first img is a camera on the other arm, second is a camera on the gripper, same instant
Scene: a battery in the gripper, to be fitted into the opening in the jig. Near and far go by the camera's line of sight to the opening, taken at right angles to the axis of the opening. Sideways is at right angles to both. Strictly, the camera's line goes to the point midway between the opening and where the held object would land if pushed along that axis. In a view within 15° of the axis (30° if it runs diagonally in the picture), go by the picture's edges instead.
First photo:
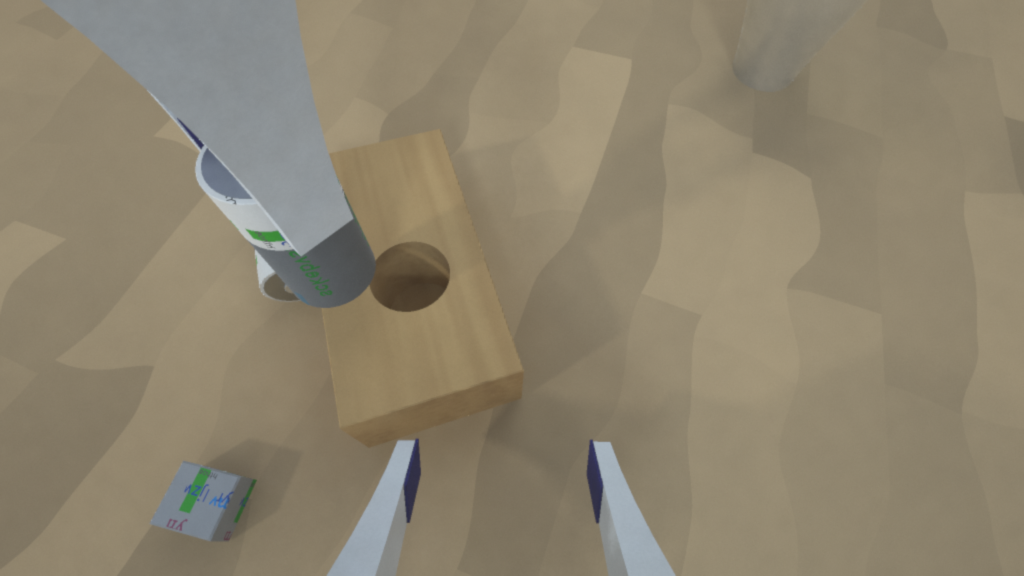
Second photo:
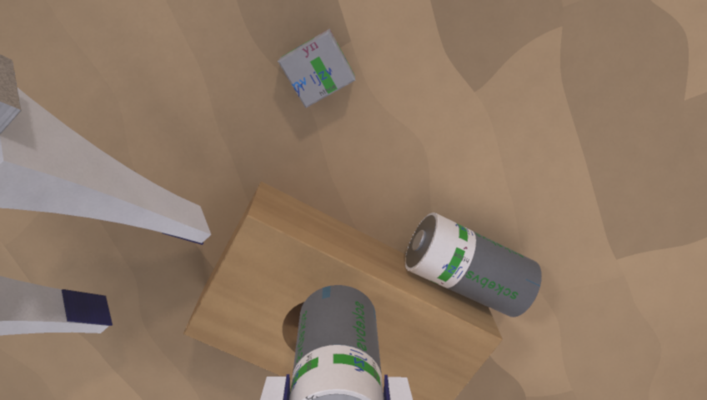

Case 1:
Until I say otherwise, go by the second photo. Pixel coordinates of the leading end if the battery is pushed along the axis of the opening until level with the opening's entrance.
(338, 287)
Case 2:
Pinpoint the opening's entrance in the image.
(318, 330)
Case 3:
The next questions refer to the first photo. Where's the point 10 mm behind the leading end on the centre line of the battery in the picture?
(322, 253)
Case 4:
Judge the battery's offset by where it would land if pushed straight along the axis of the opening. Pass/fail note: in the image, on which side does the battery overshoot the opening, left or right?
Left
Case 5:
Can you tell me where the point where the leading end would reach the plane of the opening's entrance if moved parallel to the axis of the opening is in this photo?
(351, 298)
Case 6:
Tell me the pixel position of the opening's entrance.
(409, 275)
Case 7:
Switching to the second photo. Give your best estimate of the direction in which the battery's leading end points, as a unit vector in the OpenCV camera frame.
[-0.02, -0.38, 0.92]
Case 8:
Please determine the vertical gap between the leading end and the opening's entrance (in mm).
19.3
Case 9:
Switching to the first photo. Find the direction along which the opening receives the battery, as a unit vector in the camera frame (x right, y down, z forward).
[-0.02, 0.47, 0.88]
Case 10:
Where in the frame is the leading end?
(333, 270)
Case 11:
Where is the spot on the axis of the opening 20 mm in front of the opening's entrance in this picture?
(398, 244)
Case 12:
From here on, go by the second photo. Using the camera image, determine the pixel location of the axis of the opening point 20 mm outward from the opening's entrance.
(316, 364)
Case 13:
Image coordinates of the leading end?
(338, 317)
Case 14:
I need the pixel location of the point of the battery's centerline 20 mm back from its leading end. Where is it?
(337, 354)
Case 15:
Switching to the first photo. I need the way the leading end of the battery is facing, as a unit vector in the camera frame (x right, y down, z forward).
[-0.02, 0.47, 0.88]
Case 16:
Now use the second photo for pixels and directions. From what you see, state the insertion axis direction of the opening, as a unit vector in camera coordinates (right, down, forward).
[-0.02, -0.38, 0.92]
